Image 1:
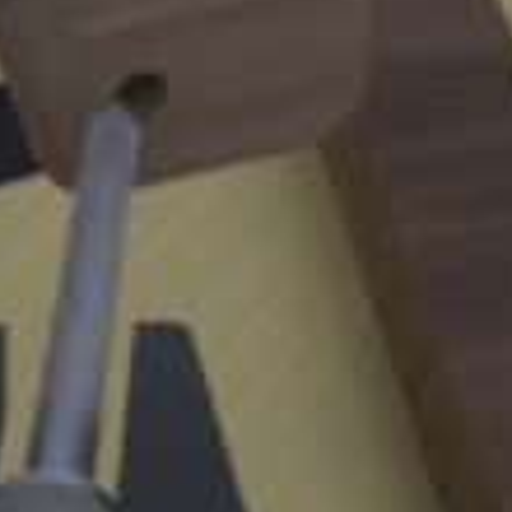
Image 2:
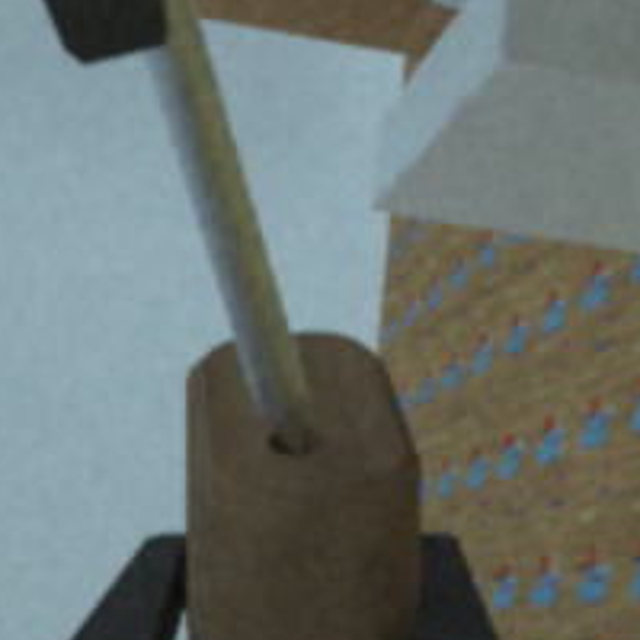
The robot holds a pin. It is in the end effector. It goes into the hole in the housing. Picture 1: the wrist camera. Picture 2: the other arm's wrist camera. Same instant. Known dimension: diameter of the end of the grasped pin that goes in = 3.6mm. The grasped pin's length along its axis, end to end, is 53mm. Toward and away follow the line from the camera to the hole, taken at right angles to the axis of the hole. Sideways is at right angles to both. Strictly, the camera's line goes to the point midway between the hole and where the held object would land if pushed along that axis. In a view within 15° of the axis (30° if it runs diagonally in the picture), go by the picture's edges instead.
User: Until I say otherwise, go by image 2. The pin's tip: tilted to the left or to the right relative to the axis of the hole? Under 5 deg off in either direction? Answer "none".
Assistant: Right
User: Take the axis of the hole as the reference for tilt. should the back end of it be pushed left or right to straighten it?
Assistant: right
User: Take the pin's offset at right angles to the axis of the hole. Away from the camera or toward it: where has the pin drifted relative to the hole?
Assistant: Toward it
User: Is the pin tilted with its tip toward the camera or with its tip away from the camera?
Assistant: It's tilted 22° with its tip away from the camera.
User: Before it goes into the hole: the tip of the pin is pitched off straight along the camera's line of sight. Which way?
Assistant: Away from the lens
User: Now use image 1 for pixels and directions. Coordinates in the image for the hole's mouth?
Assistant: (140, 96)
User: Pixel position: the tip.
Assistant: (116, 104)
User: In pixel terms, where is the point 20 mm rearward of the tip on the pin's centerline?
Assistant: (96, 233)
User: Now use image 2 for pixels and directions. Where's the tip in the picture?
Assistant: (298, 451)
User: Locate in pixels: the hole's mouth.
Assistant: (294, 440)
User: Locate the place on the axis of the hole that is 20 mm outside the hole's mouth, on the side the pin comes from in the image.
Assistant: (297, 163)
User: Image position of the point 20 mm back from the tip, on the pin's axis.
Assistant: (233, 237)
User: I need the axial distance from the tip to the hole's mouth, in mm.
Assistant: 0.3 mm
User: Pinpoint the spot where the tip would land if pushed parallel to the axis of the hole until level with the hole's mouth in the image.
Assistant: (298, 454)
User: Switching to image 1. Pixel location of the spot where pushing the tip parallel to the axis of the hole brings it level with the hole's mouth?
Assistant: (115, 102)
